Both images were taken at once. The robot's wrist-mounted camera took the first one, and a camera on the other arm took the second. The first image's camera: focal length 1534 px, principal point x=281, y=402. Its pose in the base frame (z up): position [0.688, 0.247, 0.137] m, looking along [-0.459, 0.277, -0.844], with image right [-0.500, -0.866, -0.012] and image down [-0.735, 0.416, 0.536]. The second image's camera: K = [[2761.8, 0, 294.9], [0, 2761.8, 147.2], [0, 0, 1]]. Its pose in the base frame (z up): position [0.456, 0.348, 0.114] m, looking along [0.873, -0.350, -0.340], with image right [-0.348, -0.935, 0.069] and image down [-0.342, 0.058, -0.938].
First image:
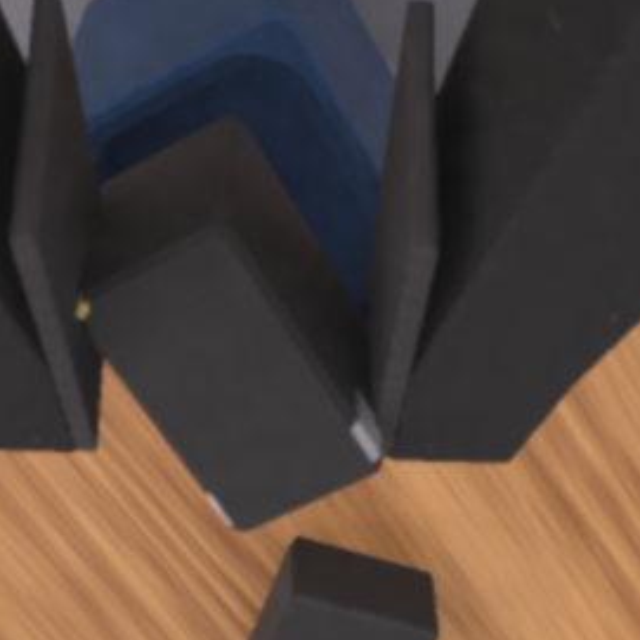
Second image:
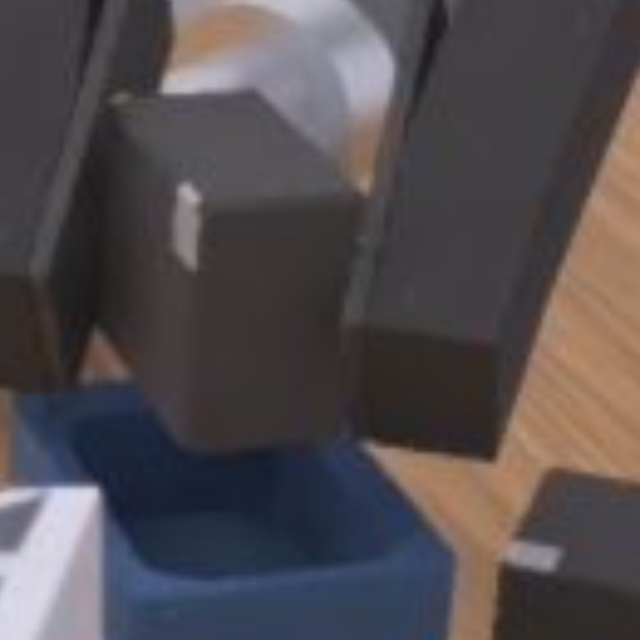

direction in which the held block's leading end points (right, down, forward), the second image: [-0.06, 0.94, 0.35]
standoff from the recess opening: 6 mm
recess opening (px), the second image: x=223, y=468
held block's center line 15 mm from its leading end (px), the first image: x=233, y=356
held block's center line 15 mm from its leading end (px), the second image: x=228, y=204
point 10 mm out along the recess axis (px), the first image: x=255, y=310

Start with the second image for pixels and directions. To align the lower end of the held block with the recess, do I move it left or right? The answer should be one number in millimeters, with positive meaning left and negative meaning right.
-1

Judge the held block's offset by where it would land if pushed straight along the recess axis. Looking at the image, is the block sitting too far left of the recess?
Yes
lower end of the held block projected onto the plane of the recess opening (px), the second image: x=213, y=453

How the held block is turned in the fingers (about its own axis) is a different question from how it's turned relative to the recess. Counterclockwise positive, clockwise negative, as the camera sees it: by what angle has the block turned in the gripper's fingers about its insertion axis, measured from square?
31°
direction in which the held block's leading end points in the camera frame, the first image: [0.02, -0.54, 0.84]
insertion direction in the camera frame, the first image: [0.01, -0.54, 0.84]
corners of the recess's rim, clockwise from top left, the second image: x=52, y=398, x=274, y=378, x=411, y=544, x=164, y=573
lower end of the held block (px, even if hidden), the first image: x=241, y=262

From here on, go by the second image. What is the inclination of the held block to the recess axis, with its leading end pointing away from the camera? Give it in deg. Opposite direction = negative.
0

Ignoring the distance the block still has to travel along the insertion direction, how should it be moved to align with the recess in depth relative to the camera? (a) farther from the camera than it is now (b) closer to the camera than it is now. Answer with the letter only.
b
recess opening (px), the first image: x=258, y=254
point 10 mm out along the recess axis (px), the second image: x=231, y=350
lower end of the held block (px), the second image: x=217, y=383
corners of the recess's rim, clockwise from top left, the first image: x=71, y=167, x=268, y=57, x=434, y=336, x=250, y=424
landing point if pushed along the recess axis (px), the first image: x=243, y=230
